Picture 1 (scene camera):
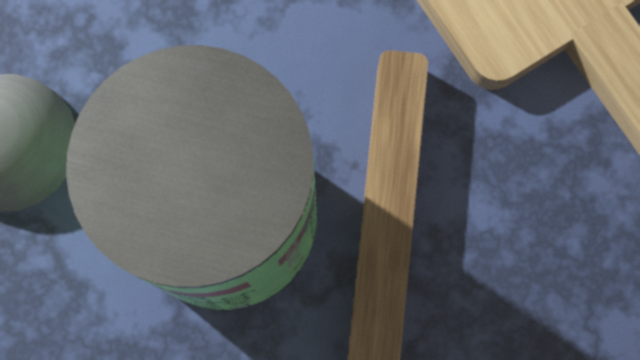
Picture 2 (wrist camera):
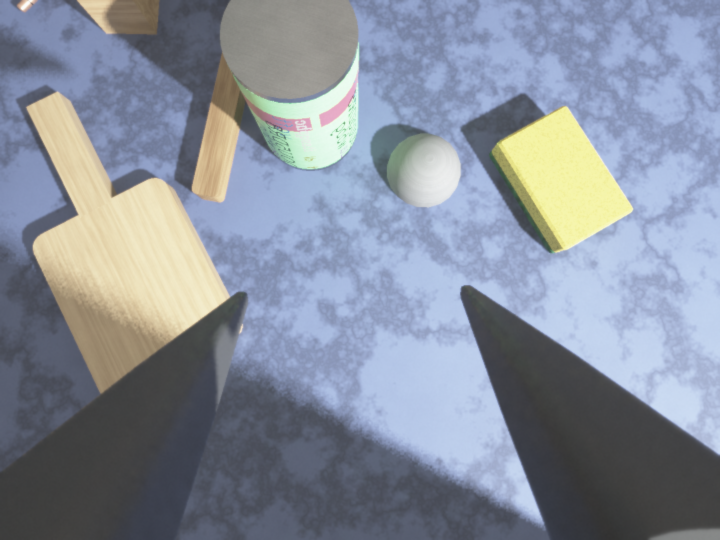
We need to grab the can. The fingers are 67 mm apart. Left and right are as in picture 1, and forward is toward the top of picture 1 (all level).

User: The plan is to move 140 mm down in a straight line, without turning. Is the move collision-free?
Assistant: Yes.
